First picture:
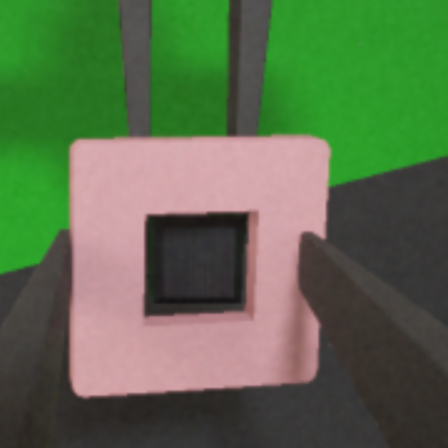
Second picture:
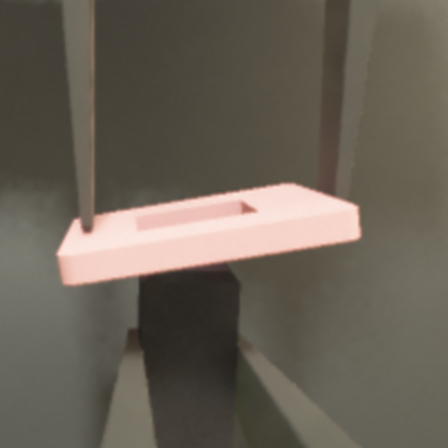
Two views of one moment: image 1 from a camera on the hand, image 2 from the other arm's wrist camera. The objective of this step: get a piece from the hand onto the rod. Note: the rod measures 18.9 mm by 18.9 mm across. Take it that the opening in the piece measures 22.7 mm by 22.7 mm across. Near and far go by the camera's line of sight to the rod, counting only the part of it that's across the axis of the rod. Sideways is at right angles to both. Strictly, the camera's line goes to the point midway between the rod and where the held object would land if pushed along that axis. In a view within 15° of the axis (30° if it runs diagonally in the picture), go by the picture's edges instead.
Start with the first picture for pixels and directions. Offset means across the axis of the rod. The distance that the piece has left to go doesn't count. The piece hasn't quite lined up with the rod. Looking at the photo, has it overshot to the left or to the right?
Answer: It has overshot to the left.
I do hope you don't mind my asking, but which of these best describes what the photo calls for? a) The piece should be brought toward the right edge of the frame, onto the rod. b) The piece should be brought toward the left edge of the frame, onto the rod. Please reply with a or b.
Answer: a
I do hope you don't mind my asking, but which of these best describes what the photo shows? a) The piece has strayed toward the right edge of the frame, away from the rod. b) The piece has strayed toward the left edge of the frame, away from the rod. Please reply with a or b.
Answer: b
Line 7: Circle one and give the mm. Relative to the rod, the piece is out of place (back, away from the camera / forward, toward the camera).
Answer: Forward, toward the camera, 2 mm
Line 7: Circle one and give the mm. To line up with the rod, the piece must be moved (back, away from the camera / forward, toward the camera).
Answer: Back, away from the camera, 2 mm
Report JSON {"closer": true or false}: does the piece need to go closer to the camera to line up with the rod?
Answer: {"closer": false}
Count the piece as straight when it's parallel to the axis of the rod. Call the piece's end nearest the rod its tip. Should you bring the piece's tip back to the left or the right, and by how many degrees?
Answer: The right, 8°
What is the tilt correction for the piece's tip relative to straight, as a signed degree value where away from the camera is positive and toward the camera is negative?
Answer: +5°
